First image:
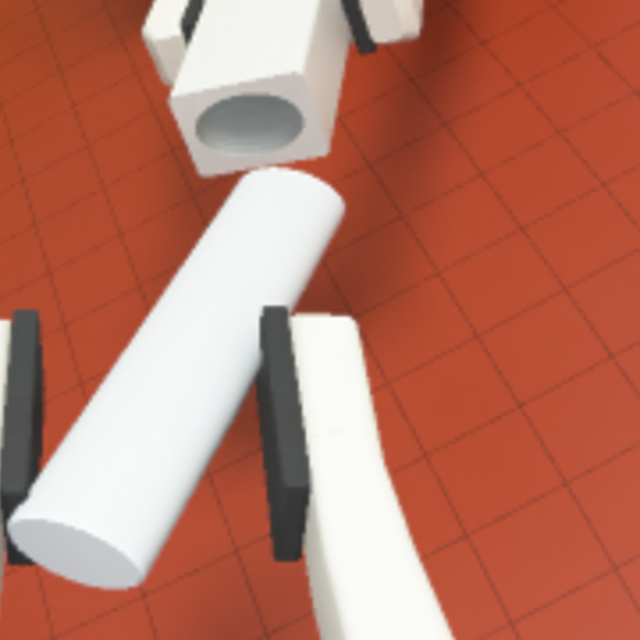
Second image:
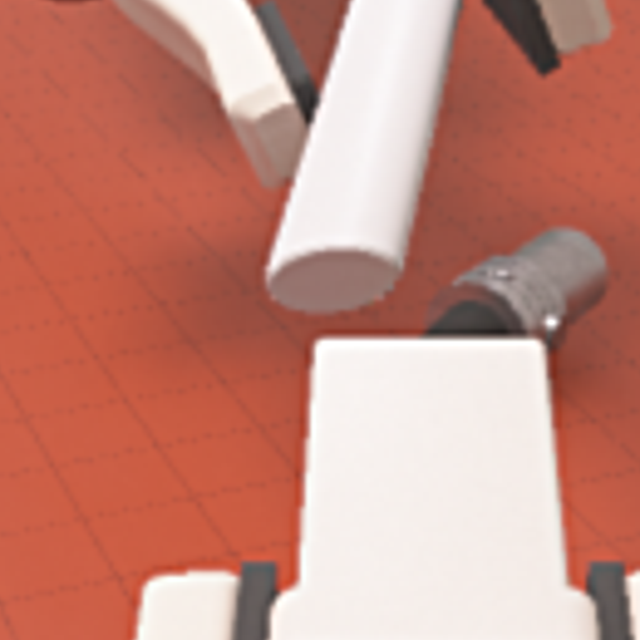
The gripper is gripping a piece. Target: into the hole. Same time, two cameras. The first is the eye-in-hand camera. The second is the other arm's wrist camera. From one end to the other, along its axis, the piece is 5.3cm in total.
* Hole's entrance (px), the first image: [249, 125]
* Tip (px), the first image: [292, 197]
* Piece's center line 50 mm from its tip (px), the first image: [90, 526]
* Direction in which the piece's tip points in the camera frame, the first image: [0.41, -0.56, 0.72]
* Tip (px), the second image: [331, 281]
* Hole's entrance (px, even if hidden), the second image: [429, 406]
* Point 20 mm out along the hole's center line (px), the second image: [427, 261]
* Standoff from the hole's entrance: 16.4 mm
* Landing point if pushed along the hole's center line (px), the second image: [323, 402]
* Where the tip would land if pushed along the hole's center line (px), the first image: [311, 111]

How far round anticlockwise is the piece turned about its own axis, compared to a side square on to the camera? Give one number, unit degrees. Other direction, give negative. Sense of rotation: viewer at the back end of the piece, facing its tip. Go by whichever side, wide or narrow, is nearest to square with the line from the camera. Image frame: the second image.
-33.7

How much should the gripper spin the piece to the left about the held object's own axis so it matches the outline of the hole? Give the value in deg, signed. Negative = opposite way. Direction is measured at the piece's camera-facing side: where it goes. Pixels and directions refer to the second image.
-20.2

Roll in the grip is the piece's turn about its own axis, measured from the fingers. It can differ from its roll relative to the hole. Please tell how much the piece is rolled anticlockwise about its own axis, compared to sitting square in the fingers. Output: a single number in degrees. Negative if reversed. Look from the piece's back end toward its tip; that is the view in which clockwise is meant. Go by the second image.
-0.7

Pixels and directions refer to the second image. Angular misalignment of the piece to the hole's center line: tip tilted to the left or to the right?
Left

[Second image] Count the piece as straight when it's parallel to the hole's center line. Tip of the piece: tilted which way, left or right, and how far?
7.9° to the left

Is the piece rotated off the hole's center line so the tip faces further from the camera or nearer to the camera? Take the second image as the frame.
Further

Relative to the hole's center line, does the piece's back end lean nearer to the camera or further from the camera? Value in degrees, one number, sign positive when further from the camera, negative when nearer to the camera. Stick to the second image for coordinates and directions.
-8.3

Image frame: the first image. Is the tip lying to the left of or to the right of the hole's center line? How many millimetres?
Right, 6.5 mm

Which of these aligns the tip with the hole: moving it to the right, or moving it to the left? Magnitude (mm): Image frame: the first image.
Left, 6.5 mm
